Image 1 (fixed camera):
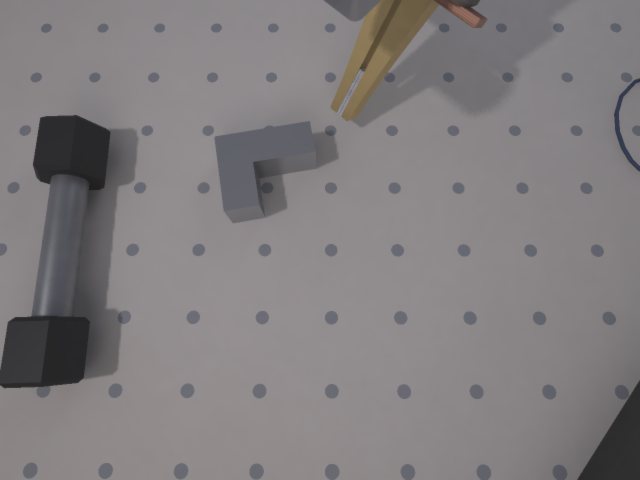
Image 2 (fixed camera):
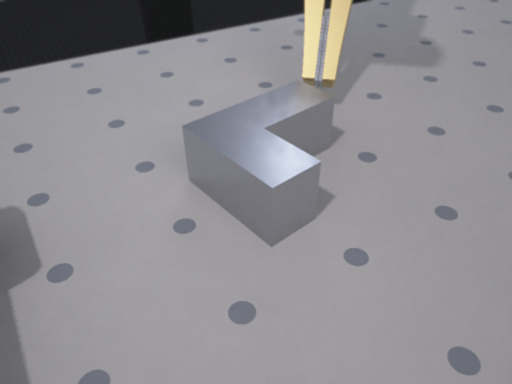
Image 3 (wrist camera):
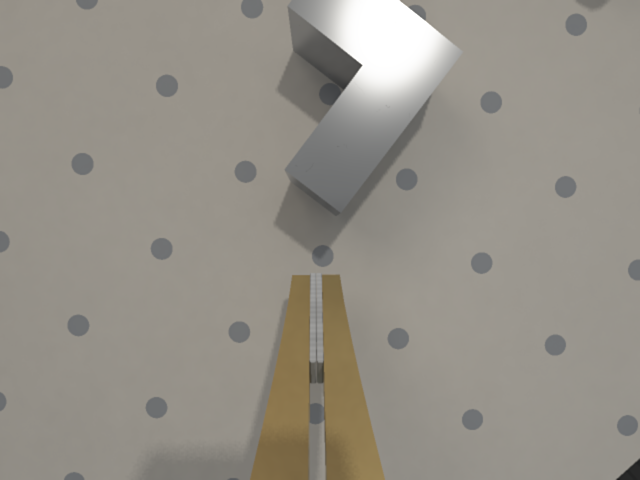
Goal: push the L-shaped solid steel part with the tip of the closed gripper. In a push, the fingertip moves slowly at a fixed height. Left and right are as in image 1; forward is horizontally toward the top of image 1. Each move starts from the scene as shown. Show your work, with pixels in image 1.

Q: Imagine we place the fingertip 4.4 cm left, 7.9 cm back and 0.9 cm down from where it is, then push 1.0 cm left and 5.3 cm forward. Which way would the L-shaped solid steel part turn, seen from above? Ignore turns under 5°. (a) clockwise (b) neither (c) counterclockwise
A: Center of mass: (259, 165)
Path: (285, 212) to (275, 149)
Looking along the push, its line passes 1.4 cm right of the center of mass.
Pushing on the right turns it counterclockwise.
Answer: c

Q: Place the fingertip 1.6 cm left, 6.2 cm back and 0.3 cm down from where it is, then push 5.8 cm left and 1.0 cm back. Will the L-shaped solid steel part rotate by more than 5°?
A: Center of mass: (259, 165)
Path: (322, 188) to (245, 201)
Looking along the push, its line passes 2.6 cm left of the center of mass.
Pushing on the left turns it clockwise.
Answer: Yes.

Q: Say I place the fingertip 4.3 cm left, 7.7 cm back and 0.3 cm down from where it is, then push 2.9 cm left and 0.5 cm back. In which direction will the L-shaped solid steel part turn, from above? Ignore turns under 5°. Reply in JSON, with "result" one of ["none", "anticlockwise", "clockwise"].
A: Center of mass: (259, 165)
Path: (287, 207) to (248, 214)
Looking along the push, its line passes 3.6 cm left of the center of mass.
Pushing on the left turns it clockwise.
Answer: {"result": "clockwise"}

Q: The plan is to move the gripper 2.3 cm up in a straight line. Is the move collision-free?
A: Path of the gripper's tip: (342, 113) to (344, 96)
Height above the table: 1.6 cm to 3.9 cm
Nothing is in the way.
Answer: Yes

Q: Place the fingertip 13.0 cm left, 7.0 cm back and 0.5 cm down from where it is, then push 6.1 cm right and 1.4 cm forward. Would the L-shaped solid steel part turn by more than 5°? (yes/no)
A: Center of mass: (259, 165)
Path: (173, 199) to (253, 181)
Looking along the push, its line passes 1.0 cm right of the center of mass.
Pushing on the right turns it counterclockwise.
Answer: yes

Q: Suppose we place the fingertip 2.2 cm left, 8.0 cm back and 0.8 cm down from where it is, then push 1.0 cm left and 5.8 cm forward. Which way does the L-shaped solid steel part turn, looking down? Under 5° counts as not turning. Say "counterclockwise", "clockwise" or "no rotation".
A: Center of mass: (259, 165)
Path: (314, 213) to (301, 143)
Looking along the push, its line passes 3.5 cm right of the center of mass.
Pushing on the right turns it counterclockwise.
Answer: counterclockwise

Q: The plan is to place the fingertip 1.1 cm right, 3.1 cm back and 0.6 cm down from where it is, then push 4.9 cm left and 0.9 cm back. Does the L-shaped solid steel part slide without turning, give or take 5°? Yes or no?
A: Center of mass: (259, 165)
Path: (356, 152) to (294, 163)
The line of the push goes through the center of mass.
That leaves almost no lever to turn it.
Answer: Yes

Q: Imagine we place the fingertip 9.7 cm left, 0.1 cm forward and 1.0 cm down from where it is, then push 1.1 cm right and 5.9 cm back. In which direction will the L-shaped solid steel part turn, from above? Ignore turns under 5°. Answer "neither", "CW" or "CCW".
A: Center of mass: (259, 165)
Path: (223, 120) to (232, 187)
Looking along the push, its line passes 2.4 cm right of the center of mass.
Pushing on the right turns it counterclockwise.
Answer: CCW
